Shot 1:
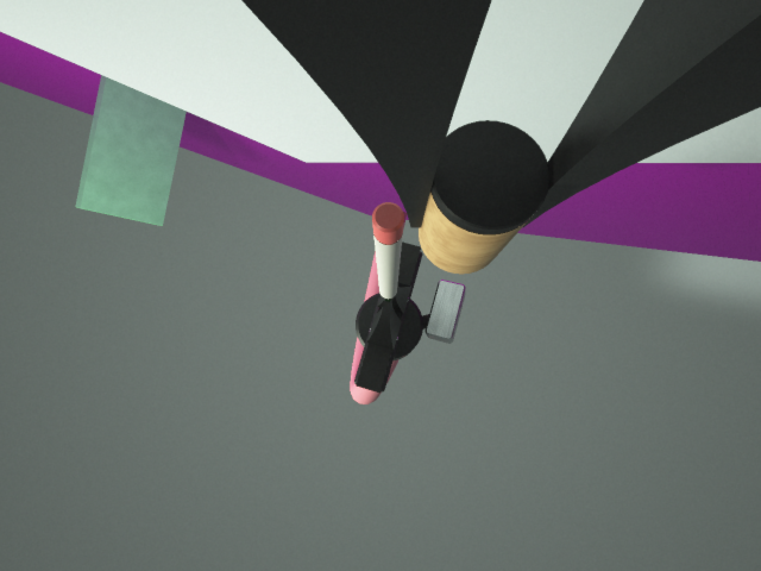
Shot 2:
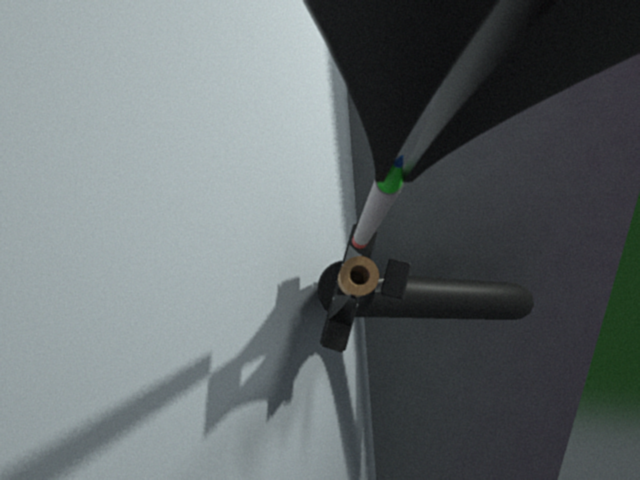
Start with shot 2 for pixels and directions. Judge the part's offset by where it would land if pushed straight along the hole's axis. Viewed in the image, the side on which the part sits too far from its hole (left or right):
Right
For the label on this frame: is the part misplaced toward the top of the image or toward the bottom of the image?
Top
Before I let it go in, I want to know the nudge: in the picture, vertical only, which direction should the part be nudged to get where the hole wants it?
Down
